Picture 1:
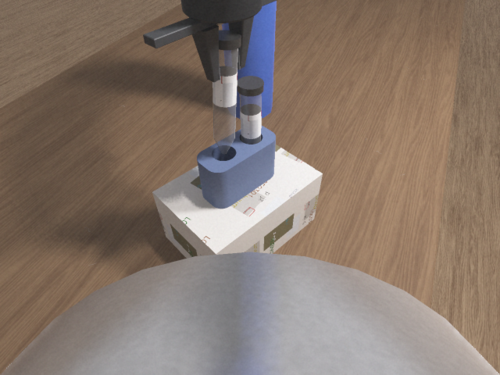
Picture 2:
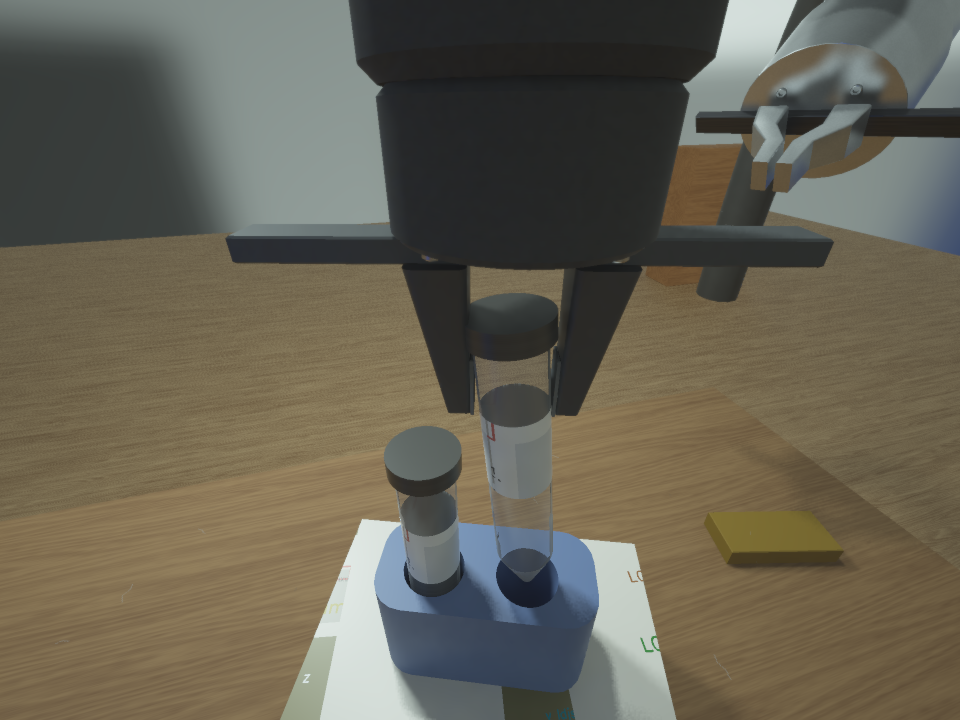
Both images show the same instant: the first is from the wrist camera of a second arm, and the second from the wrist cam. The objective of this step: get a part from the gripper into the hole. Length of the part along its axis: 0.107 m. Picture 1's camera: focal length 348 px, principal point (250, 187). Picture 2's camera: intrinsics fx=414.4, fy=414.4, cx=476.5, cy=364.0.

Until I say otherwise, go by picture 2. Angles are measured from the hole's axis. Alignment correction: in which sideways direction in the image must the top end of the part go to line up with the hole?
Right

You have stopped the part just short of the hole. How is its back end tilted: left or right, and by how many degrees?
Left, 6°

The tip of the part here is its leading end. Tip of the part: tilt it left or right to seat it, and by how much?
Left by 6°
